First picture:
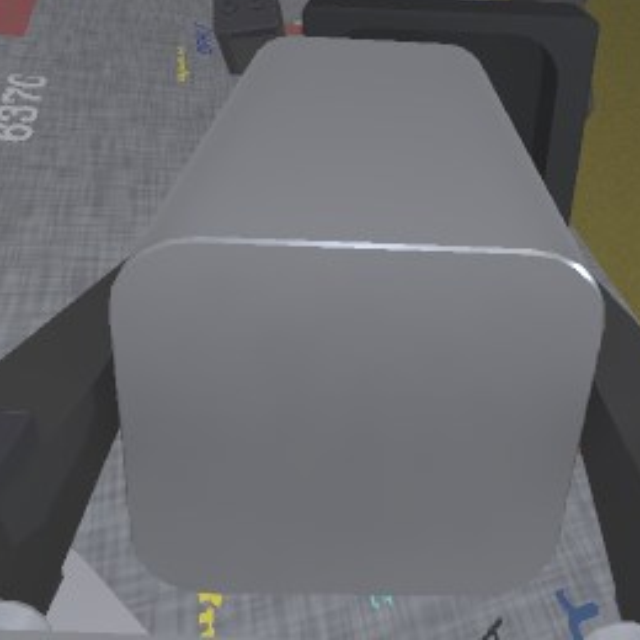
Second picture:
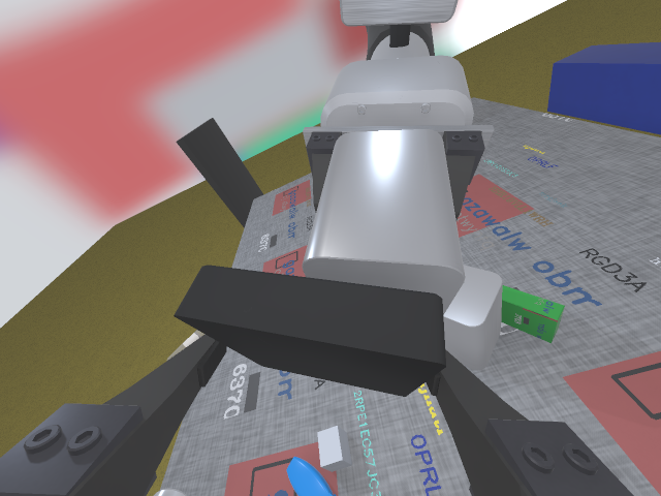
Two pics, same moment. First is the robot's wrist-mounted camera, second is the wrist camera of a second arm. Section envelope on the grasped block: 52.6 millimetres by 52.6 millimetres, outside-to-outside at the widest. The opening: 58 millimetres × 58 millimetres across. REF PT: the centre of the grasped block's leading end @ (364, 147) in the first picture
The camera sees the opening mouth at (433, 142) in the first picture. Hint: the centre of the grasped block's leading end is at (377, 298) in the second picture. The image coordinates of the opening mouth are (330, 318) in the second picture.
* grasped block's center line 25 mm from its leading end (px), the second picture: (380, 245)

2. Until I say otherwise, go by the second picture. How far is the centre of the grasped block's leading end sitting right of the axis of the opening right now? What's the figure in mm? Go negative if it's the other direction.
+16.5
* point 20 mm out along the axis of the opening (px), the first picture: (439, 183)
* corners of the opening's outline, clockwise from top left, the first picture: (318, 25), (564, 36), (535, 246), (317, 237)
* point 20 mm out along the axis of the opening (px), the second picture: (339, 273)

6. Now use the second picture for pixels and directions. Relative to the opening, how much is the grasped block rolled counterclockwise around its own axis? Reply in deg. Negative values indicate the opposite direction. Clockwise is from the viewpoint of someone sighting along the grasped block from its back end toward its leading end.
-1

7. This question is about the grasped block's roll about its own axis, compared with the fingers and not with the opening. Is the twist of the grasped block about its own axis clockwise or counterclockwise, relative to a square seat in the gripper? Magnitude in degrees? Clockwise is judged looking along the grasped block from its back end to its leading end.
1 deg clockwise
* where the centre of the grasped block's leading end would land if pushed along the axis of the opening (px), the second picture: (374, 323)
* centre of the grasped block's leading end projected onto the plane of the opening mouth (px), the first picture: (366, 129)

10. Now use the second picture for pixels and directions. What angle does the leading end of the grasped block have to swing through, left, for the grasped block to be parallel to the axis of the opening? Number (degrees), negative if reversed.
+2

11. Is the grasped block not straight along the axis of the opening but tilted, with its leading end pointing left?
no

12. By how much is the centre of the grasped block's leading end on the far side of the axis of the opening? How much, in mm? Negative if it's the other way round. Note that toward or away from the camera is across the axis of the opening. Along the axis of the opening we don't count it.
-4.5

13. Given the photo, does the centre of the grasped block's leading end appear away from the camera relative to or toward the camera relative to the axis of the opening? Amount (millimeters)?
4.5 mm toward

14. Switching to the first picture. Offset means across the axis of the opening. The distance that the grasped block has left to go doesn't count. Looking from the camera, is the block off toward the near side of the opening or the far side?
Near side

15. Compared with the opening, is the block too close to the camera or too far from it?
Too close
